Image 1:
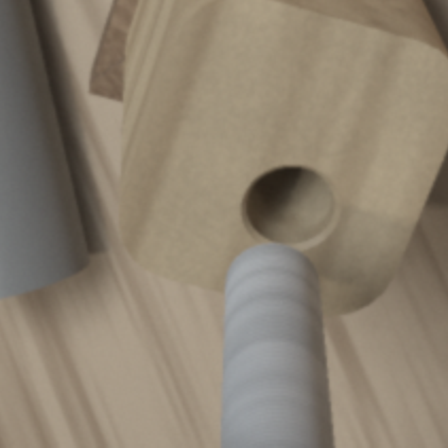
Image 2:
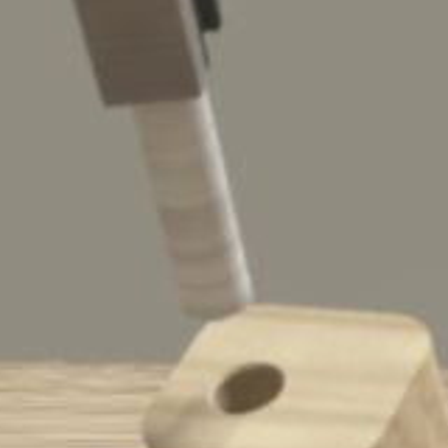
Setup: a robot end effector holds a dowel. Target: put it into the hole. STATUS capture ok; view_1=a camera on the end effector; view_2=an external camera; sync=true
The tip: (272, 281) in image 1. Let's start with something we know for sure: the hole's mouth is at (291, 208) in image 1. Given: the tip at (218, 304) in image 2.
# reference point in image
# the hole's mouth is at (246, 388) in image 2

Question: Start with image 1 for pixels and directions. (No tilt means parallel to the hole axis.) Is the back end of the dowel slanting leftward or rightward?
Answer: It slants leftward.

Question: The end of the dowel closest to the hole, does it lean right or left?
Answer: It leans right.
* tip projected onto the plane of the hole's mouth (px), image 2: (241, 374)

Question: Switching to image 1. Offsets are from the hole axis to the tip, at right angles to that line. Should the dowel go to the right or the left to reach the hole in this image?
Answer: The right

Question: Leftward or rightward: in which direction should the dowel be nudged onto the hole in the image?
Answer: Rightward

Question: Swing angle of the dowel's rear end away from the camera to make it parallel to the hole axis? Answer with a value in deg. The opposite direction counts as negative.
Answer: +3.6

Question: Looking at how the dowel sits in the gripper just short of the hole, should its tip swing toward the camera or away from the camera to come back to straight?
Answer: Its tip should swing 3.6° toward the camera.
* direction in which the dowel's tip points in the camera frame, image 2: [0.13, 0.81, 0.58]
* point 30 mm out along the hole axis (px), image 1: (324, 382)
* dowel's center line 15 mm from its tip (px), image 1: (275, 367)
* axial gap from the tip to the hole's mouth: 12.4 mm
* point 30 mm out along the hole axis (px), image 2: (187, 210)

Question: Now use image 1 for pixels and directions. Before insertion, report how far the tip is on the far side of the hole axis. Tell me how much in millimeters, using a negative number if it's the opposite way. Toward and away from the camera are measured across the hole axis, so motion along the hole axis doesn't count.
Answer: +0.6

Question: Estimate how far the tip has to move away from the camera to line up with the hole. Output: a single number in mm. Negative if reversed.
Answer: -0.6
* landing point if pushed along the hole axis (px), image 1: (262, 218)
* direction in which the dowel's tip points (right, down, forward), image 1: [0.04, -0.29, 0.96]
